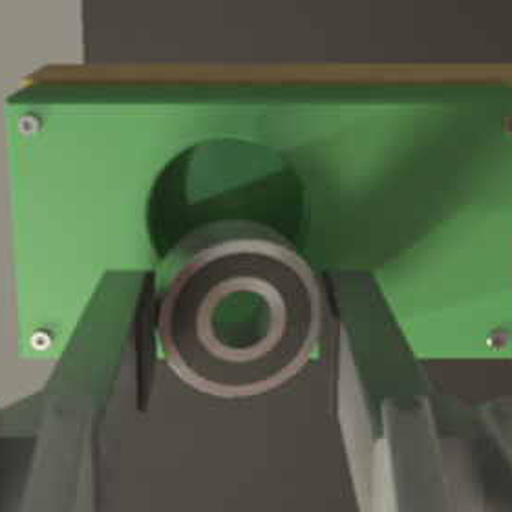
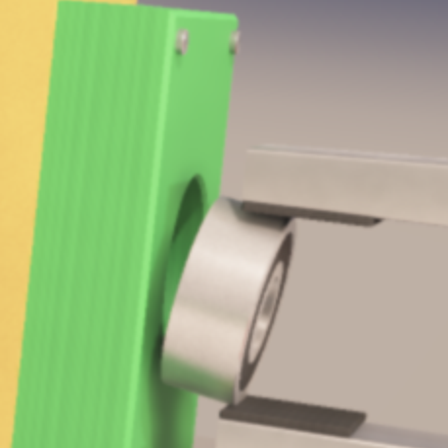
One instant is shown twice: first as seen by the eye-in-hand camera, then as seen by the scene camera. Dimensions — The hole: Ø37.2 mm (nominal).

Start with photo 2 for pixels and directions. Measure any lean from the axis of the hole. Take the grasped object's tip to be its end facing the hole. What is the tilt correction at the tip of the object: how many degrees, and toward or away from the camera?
2° away from the camera

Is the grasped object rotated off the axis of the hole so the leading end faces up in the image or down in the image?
Up

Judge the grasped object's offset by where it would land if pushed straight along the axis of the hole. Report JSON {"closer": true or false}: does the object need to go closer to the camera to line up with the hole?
{"closer": false}

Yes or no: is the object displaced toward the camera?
Yes

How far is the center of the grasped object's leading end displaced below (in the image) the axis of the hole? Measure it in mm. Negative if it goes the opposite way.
2.8

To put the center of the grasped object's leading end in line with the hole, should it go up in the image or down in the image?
Up
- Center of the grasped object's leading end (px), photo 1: (231, 295)
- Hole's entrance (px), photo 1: (227, 216)
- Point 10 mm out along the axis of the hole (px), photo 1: (227, 230)
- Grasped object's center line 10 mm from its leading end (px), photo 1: (239, 312)
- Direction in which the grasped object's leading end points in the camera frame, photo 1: [-0.17, -0.22, 0.96]
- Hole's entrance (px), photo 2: (186, 273)
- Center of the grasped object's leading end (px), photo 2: (194, 289)
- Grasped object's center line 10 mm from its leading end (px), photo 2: (246, 305)
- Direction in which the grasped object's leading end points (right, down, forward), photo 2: [-0.92, -0.27, 0.29]
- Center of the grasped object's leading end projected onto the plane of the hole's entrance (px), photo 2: (167, 285)
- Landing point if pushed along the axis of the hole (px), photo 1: (231, 286)

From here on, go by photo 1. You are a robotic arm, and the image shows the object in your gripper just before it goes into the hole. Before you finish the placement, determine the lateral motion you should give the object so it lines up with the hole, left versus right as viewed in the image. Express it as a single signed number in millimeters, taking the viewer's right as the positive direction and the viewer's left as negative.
-1.3 mm

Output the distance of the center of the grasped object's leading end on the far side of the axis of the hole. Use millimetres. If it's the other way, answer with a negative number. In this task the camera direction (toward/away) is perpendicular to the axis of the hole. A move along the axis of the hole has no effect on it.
17.4

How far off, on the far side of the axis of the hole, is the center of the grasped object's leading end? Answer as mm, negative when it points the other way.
17.4
